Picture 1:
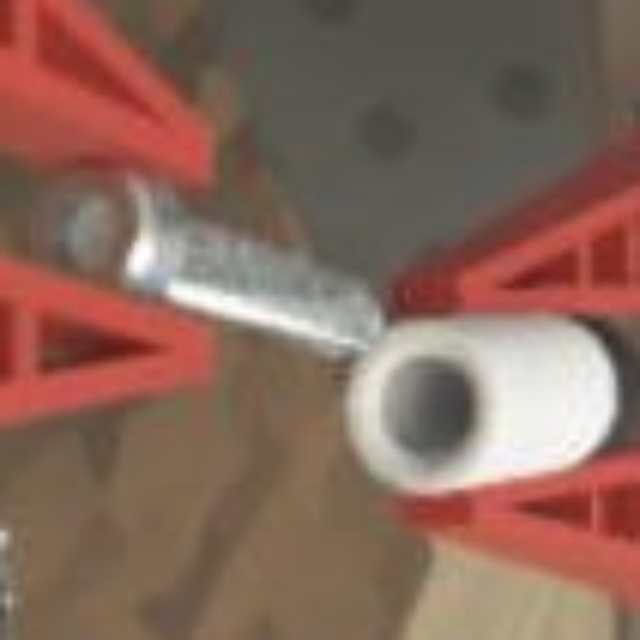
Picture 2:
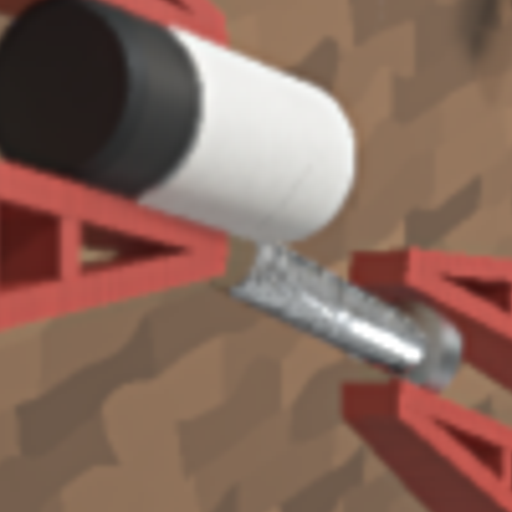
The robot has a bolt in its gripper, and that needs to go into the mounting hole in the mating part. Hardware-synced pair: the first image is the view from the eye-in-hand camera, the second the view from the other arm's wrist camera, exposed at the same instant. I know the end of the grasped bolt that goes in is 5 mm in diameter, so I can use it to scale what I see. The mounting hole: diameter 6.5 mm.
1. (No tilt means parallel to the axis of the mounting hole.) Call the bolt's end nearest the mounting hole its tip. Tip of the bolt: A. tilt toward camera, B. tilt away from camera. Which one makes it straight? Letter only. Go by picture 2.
A

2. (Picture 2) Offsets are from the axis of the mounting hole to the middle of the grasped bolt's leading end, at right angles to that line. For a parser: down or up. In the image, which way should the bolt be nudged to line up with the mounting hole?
up

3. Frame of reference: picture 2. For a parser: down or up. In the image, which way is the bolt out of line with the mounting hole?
down

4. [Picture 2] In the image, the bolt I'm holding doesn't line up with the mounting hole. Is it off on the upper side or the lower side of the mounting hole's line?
lower

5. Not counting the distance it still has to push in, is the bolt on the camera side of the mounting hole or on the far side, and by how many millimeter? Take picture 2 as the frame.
On the far side, 2.4 mm.

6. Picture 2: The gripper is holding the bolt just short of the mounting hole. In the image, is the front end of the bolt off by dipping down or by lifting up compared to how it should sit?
up
